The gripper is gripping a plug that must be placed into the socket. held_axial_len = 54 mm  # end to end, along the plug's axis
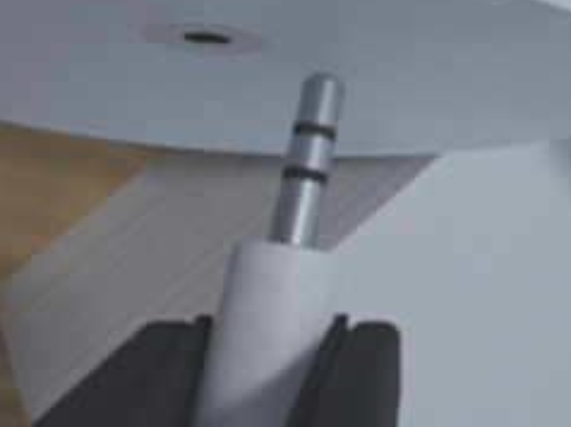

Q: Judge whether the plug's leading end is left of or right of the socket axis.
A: right

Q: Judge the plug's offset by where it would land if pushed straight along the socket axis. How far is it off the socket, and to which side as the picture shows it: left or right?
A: 9.7 mm to the right

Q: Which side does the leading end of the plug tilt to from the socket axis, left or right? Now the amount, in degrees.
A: right, 6.6°

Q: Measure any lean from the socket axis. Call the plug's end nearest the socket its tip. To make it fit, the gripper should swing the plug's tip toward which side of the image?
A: Left

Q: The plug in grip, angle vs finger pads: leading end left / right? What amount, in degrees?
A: right, 6.6°

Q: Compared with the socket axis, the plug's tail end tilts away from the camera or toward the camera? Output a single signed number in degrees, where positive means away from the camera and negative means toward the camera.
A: -3.6

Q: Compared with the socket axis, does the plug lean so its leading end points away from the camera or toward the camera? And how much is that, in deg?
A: away, 3.6°

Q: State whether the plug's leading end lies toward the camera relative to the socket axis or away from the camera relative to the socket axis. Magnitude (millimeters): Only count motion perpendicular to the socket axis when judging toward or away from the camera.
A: away, 3.3 mm

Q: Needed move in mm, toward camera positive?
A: 3.3 mm
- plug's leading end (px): [325, 78]
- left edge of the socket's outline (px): [181, 36]
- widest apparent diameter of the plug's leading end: 30 px
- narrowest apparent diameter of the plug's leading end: 9 px
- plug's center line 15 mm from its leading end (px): [285, 268]
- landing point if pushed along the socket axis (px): [327, 58]
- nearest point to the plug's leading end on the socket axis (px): [203, 59]
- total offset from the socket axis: 10.2 mm
